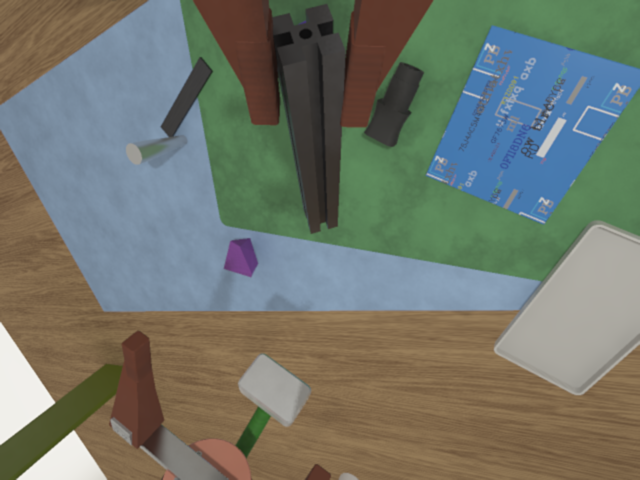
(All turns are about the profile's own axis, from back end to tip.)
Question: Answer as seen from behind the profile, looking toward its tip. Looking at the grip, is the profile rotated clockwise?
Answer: no

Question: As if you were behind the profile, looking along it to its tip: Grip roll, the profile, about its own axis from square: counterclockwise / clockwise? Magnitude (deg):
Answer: 16° counterclockwise

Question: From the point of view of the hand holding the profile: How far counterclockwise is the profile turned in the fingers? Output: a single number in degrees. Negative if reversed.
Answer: 16
